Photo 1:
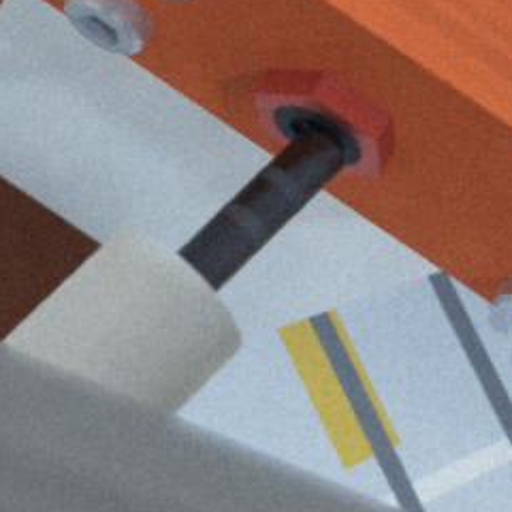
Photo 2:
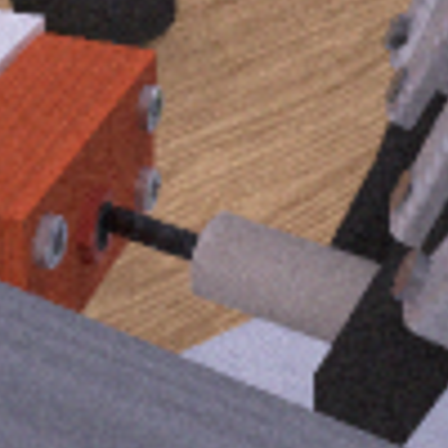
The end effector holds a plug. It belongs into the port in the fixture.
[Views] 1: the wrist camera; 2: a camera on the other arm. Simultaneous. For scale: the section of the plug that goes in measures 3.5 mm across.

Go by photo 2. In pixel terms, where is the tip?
(110, 218)

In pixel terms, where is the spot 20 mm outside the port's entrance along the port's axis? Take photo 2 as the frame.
(266, 257)

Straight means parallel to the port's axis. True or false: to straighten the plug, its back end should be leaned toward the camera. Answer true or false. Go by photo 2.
false

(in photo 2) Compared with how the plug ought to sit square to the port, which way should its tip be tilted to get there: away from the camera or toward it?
Toward it

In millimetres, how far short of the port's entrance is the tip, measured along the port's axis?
0 mm

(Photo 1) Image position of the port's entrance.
(316, 135)

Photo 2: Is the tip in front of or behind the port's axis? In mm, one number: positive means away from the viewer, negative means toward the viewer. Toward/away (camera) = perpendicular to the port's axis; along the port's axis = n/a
0

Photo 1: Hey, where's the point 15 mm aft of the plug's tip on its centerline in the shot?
(166, 302)

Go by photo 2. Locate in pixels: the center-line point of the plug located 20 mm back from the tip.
(257, 269)

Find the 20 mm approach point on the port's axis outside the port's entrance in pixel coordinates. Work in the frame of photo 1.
(159, 395)

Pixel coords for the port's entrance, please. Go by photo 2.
(104, 226)

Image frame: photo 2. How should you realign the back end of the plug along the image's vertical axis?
Tilt it up

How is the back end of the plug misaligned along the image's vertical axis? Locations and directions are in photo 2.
Tilted down

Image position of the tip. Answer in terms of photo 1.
(328, 143)

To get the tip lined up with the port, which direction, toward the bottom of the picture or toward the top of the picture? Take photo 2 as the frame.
Down

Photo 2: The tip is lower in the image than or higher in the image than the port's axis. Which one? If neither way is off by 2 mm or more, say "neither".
neither

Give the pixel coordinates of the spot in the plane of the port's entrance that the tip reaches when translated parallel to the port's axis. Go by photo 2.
(106, 217)

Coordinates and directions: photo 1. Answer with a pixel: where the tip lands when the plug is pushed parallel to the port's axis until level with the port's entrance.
(331, 138)

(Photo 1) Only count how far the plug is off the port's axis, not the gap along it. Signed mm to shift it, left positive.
1 mm

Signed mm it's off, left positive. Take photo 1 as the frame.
-1 mm
